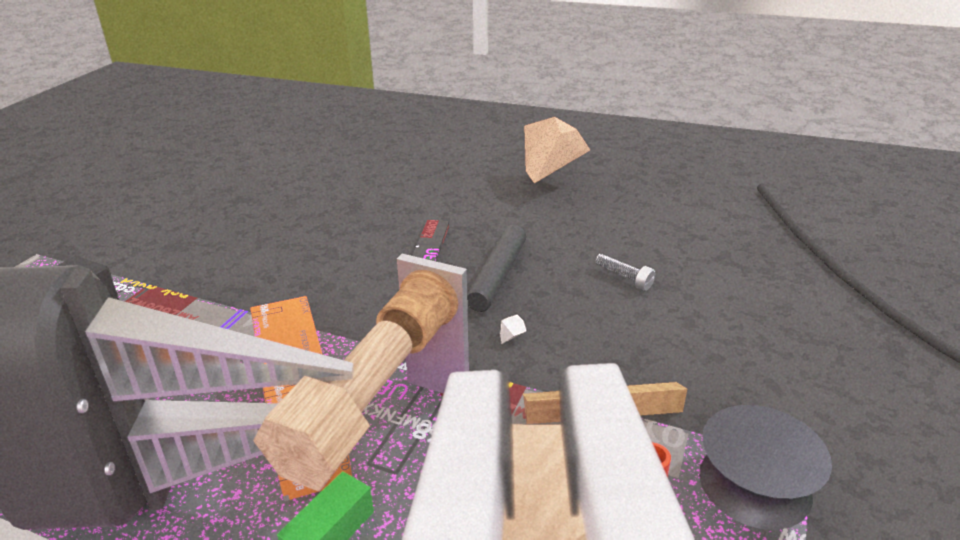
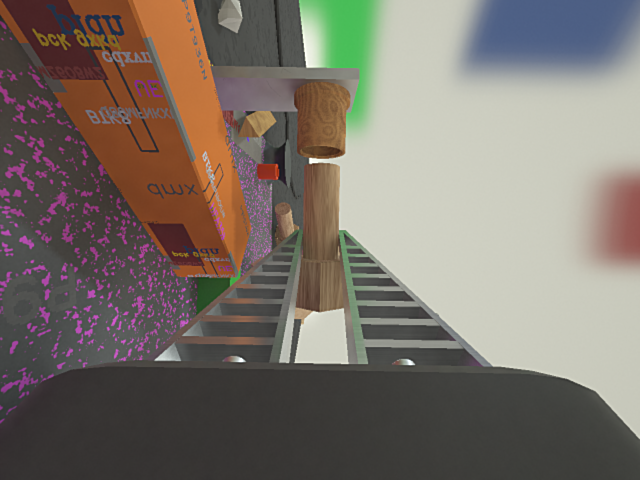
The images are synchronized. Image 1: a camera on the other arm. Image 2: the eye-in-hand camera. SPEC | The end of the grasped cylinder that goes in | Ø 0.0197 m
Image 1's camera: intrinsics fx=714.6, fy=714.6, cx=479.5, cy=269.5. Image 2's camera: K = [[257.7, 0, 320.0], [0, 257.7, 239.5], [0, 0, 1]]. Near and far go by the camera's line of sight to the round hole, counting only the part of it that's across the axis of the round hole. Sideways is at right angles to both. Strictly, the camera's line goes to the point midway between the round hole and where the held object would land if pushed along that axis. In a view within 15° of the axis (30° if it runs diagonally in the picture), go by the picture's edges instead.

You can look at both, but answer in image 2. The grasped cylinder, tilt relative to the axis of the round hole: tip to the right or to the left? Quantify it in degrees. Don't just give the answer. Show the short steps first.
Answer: Tip at (322, 167)
50 mm back along its center line: (320, 258)
If it were straight, that would be at (320, 258)
The difference has a component of 0.0 px to the right
At about 1.8 px/mm, that's 0.0 / 1.8 = 0.0 mm
Its tail end leans asin(0.0 / 50) = 0° that way
=> 0°
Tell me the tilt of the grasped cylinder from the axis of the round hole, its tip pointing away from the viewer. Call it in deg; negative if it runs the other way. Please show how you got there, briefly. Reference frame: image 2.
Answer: If it were straight, the grasped cylinder would be seen about 77° from end-on
It's seen about 77° from end-on
Its tail end leans 77 - 77 = 0°
=> 0
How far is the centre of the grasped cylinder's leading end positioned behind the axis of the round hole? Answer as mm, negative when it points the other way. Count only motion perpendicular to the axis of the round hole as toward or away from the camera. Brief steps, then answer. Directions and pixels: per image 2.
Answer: Image 2: tip at (322, 167), round hole at (321, 152)
Image 1: tip at (392, 339), round hole at (401, 330)
Let g be the gap along the axis, d the offset away from image 2's camera, and s the offset to the right in image 2
s ≈ 0.6 mm
In image 2 it looks 7.6 mm out along the axis: 0.96 g + 0.27 d = 7.6
In image 1 it looks -0.4 mm across the axis (right is positive): 0.83 d - 0.56 s = -0.4
Solving: g = 7.9 mm, d = -0.1 mm
=> -0.1
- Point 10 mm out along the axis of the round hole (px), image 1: (390, 343)
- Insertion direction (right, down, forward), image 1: [0.41, -0.51, 0.76]
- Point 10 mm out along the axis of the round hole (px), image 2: (320, 171)
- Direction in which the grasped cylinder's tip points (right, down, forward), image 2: [0.02, -1.00, -0.05]
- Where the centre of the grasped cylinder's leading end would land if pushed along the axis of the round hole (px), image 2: (322, 152)
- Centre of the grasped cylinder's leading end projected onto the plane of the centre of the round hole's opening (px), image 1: (401, 329)
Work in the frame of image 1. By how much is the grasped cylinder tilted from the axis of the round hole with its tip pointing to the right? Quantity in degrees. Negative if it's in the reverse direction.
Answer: 0
